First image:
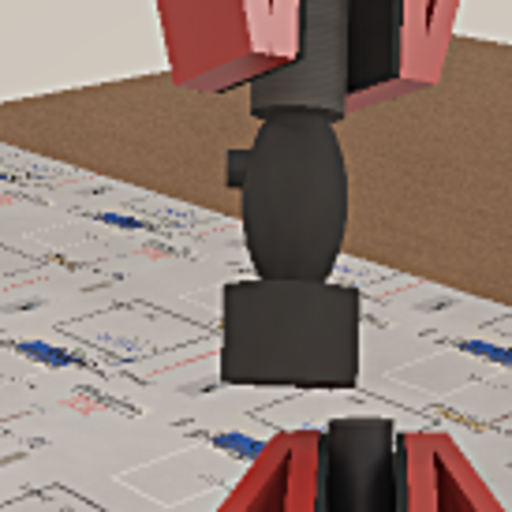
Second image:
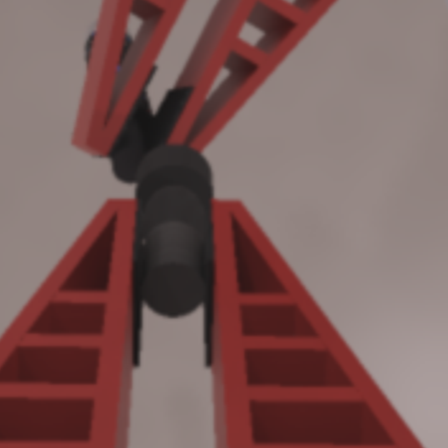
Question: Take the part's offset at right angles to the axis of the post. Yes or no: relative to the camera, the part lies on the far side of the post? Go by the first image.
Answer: No
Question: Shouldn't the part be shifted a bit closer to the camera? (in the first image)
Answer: No
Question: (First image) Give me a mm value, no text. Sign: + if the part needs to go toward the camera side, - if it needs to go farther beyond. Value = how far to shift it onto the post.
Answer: -3
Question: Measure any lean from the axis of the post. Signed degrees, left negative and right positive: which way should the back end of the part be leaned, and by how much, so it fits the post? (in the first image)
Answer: -3°
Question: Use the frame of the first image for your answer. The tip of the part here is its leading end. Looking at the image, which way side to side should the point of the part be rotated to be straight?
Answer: Right
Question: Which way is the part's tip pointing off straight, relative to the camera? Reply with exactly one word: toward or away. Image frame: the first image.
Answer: toward
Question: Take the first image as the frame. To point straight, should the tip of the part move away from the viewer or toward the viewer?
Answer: away
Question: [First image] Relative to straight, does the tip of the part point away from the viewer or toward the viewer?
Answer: toward
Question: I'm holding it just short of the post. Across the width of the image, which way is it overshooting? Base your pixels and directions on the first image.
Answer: To the left.
